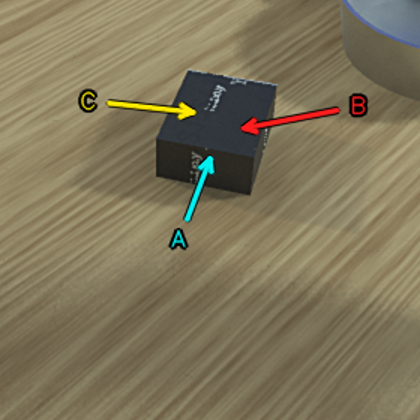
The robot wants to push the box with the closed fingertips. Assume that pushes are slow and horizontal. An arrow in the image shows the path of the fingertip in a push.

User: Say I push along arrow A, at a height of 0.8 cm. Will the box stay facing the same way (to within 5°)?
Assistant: Yes
